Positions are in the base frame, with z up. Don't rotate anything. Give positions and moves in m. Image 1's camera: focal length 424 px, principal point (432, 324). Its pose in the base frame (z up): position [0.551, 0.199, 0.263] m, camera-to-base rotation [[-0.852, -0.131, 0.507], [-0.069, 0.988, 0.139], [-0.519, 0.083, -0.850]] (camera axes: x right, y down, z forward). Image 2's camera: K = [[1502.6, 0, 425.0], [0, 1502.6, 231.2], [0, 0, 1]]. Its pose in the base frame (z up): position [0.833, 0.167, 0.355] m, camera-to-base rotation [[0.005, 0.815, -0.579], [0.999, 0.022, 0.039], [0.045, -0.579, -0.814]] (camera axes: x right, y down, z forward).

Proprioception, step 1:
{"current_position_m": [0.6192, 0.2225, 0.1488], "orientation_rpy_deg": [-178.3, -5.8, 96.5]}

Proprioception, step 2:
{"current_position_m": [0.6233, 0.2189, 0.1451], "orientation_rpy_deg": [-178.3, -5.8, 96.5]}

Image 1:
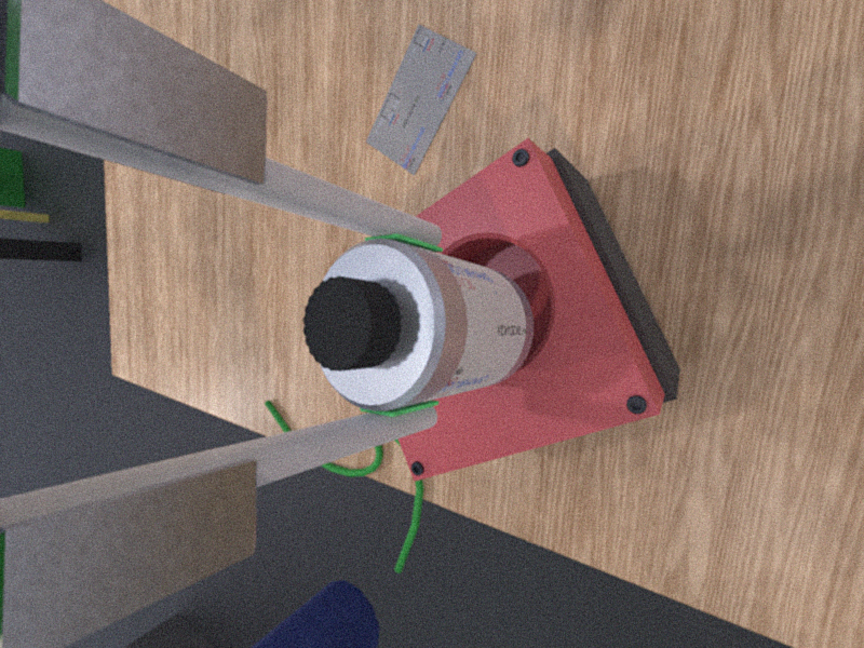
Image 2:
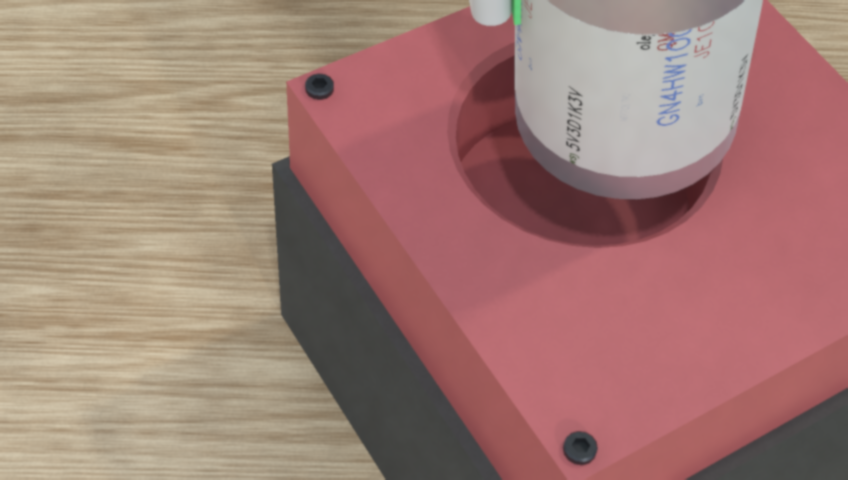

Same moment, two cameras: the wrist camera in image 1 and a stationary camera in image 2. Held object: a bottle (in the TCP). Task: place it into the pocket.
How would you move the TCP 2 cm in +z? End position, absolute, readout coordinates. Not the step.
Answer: [0.6233, 0.2189, 0.1651]
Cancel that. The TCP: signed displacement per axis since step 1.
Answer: [0.0041, -0.0036, -0.0037]
